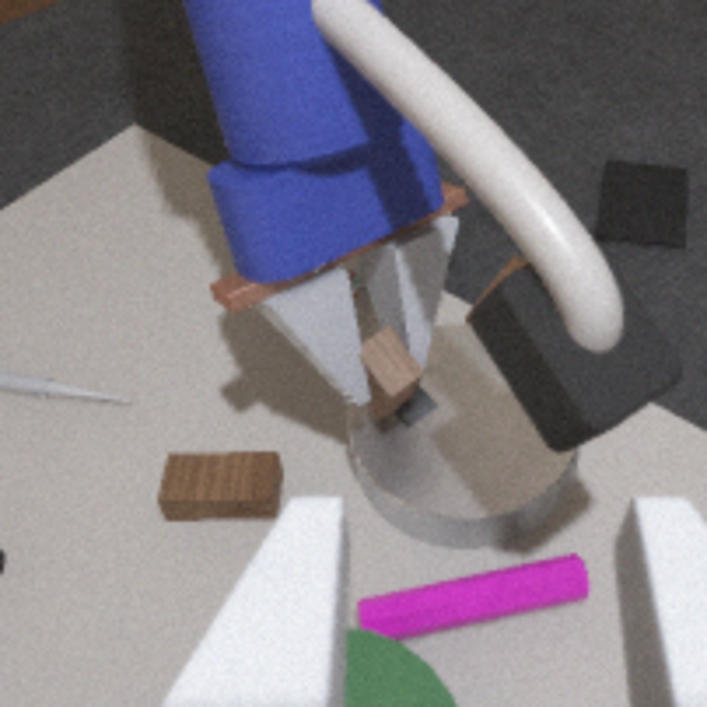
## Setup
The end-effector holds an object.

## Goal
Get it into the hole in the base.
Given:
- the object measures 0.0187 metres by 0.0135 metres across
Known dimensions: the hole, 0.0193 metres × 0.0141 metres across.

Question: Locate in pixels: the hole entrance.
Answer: x=407, y=399
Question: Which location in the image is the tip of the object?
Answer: x=378, y=387
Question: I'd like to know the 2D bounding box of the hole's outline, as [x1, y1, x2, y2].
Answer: [375, 372, 439, 428]
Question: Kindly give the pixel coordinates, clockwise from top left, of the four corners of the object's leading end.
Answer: x=347, y=377, x=378, y=355, x=410, y=398, x=379, y=421
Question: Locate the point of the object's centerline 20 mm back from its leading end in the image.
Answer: x=384, y=374
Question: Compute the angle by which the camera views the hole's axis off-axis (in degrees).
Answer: 36
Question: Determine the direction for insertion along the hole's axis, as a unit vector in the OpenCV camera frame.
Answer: [0.05, 0.71, 0.71]
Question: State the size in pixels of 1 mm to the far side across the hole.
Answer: 2.3
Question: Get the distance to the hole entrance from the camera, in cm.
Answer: 32.9 cm
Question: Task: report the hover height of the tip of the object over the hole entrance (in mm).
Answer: 9.7
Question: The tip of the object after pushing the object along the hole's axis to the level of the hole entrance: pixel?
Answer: x=381, y=404
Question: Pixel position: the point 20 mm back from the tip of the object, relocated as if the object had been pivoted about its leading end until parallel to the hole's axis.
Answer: x=373, y=351
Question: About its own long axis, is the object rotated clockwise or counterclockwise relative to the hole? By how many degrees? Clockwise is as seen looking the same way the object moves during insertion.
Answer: 0°
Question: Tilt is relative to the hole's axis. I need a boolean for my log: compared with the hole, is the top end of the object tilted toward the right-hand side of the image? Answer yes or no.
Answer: yes
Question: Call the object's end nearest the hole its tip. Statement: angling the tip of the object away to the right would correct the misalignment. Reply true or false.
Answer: true
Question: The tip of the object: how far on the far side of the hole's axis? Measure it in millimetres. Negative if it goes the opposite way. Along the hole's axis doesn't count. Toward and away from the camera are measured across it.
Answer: -0.5
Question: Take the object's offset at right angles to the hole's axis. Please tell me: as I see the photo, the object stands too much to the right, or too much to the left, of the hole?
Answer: Too much to the left
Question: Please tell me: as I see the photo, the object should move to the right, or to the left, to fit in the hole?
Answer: To the right
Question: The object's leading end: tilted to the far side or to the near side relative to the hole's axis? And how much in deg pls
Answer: 25° to the far side
